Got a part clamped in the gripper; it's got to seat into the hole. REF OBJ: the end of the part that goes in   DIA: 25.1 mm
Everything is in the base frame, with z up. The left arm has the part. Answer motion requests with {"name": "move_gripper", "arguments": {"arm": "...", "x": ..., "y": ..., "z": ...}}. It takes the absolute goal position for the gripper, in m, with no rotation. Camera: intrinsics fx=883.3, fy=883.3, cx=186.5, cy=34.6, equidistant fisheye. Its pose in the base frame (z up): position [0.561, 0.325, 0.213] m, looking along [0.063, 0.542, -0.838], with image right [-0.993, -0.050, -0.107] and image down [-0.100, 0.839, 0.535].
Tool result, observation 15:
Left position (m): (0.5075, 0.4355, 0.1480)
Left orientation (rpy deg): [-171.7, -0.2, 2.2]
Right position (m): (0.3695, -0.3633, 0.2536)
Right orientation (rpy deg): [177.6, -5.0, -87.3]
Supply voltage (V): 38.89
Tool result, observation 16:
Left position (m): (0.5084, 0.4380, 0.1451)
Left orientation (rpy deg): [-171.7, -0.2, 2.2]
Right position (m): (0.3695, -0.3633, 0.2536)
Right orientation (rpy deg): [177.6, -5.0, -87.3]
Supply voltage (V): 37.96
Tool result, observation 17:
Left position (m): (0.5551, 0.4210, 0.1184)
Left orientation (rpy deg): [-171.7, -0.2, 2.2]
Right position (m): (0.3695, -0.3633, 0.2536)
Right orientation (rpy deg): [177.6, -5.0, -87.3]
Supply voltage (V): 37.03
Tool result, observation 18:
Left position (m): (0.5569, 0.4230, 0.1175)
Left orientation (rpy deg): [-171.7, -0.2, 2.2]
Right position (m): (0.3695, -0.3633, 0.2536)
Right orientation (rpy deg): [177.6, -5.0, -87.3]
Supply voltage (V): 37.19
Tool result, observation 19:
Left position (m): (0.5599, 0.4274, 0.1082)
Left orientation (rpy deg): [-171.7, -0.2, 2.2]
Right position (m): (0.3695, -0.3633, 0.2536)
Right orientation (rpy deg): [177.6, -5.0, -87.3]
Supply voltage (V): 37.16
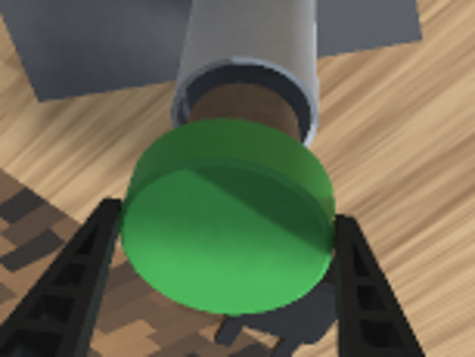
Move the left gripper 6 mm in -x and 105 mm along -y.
{"name": "move_gripper", "arguments": {"arm": "left", "x": 0.5539, "y": 0.3224, "z": 0.1082}}
